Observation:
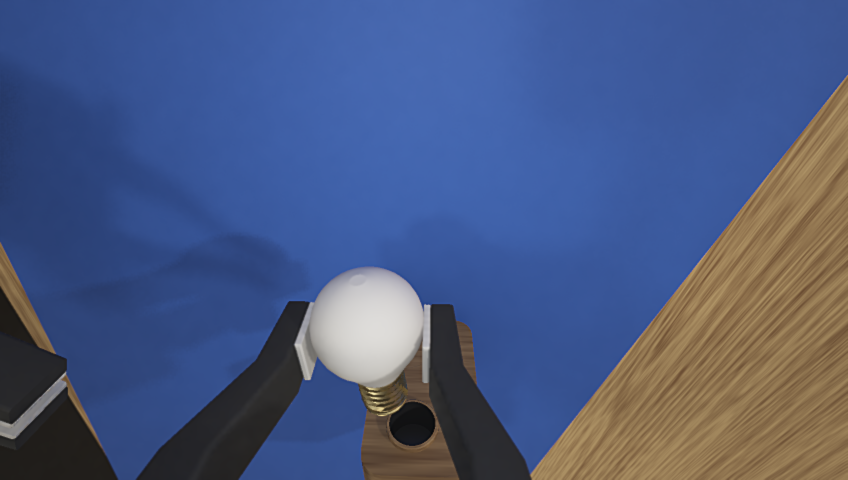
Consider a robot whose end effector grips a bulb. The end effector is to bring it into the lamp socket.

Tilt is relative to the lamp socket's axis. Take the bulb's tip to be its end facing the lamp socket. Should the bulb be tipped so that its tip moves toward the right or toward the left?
Its tip should move toward the left.

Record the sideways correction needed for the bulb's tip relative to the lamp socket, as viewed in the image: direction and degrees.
Left, 5.4°

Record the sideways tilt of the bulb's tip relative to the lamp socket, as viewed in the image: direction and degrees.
Right, 5.4°

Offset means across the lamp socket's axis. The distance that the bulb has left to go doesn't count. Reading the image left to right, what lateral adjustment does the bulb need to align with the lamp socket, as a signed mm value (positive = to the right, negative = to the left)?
+9.7 mm

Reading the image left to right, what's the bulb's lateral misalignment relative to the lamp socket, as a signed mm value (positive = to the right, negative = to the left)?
-9.7 mm

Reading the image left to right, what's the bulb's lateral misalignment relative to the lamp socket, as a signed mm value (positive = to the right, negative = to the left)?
-9.7 mm
